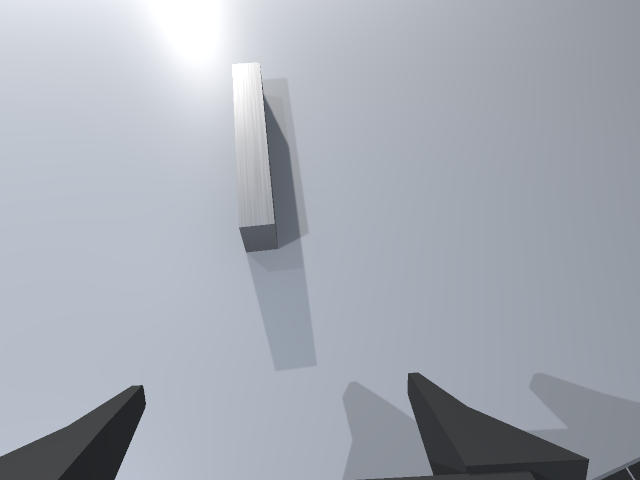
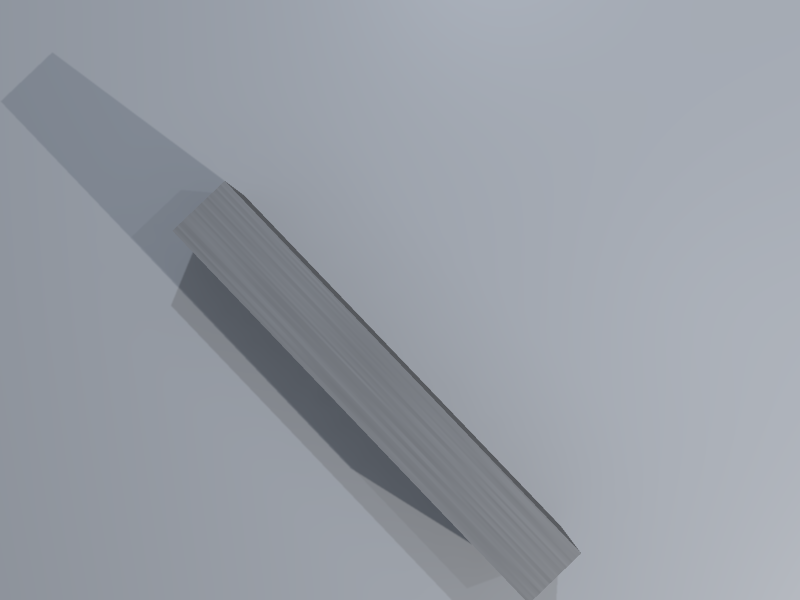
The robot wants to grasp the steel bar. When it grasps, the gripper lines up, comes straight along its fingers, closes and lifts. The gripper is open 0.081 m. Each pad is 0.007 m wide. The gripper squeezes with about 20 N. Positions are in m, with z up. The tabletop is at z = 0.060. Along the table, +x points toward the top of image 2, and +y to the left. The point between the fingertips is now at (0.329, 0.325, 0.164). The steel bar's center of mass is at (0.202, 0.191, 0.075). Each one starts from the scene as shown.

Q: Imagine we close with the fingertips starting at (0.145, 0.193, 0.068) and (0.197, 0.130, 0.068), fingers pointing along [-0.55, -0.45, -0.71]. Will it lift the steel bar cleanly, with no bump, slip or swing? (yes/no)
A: yes

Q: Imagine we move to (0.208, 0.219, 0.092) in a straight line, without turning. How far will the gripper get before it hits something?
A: All the way
